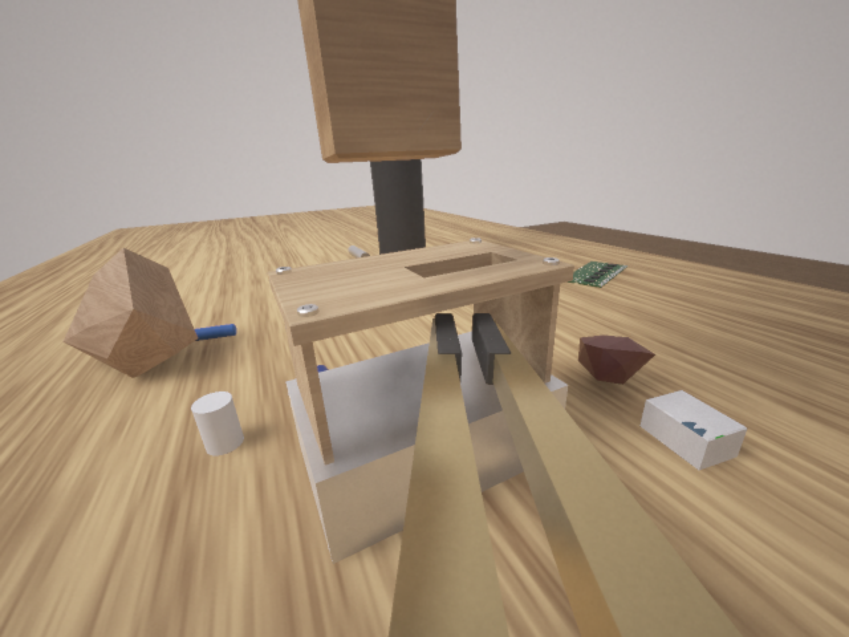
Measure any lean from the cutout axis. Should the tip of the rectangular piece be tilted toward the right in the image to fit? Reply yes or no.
no
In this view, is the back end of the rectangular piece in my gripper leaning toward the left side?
Yes
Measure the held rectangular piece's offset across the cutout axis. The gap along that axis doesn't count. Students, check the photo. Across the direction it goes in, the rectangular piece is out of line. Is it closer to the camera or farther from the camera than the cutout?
Closer
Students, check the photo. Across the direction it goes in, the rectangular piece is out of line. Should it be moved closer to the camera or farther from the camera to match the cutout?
Farther
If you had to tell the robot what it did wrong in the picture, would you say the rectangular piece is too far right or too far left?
I'd say it's too far left.
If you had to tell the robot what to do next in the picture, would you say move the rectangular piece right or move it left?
I'd say move it right.
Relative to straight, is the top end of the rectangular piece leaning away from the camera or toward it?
It leans 3.2 degrees away from the camera.
